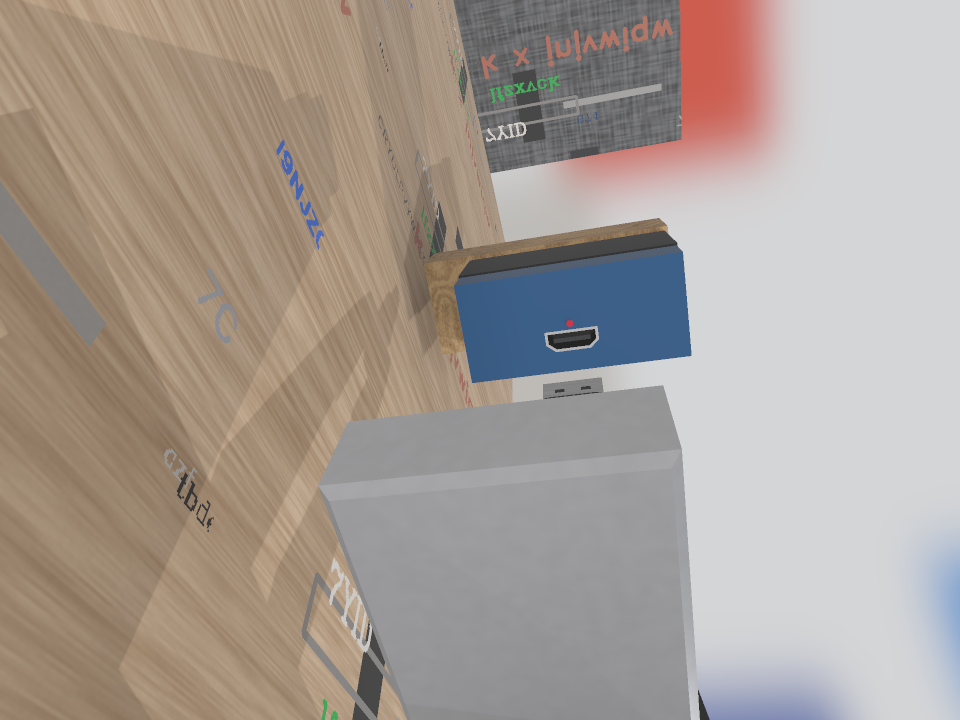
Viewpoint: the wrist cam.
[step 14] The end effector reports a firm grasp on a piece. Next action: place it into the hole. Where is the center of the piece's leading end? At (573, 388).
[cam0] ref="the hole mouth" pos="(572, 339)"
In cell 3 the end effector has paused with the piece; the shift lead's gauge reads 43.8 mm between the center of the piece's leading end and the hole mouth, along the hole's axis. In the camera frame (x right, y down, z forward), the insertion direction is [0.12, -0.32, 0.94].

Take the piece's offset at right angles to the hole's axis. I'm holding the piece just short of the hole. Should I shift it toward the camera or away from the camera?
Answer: I should shift it away from the camera.

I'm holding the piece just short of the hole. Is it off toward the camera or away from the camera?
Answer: It's off toward the camera.

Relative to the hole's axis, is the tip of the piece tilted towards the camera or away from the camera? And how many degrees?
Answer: 10° towards

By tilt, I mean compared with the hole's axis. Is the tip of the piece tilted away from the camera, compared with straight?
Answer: No

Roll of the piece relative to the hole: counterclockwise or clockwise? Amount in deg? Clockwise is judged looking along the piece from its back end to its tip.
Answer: 0°
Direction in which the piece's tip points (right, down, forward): [0.09, -0.48, 0.88]
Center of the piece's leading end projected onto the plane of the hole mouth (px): (571, 336)
